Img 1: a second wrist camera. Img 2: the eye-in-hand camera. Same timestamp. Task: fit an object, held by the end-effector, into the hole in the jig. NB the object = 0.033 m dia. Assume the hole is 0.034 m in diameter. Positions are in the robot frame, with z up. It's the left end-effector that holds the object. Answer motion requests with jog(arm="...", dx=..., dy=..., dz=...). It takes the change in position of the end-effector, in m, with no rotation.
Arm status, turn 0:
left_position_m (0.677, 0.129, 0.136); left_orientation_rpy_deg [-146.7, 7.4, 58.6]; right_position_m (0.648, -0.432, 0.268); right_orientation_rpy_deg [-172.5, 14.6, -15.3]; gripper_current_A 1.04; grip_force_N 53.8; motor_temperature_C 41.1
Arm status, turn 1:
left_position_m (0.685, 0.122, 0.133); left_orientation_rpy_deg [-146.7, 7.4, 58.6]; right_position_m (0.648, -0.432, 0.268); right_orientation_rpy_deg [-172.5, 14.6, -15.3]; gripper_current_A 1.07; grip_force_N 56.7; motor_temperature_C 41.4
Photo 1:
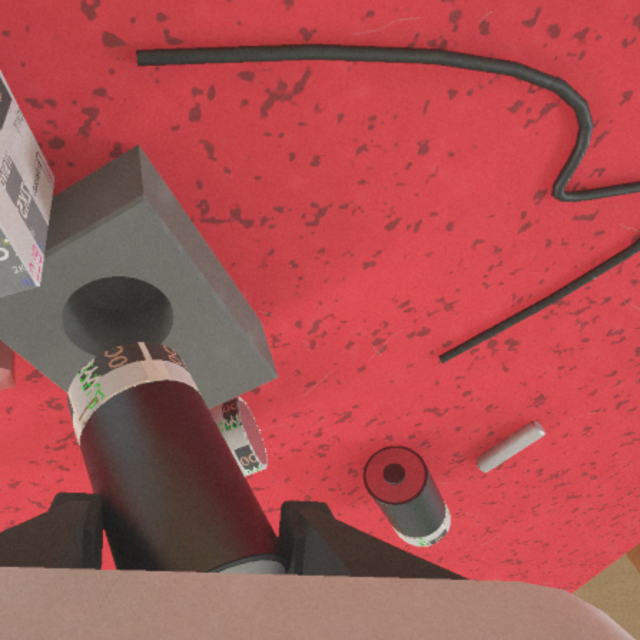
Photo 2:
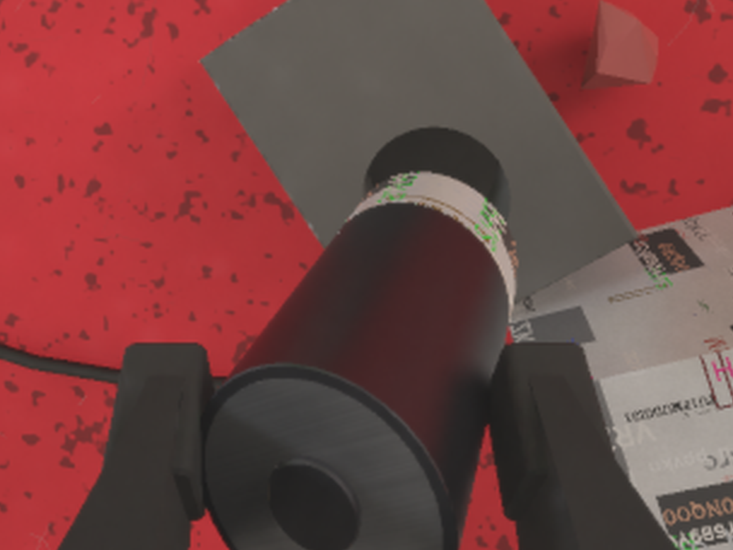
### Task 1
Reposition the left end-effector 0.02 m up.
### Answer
jog(arm="left", dx=0.000, dy=0.000, dz=0.020)
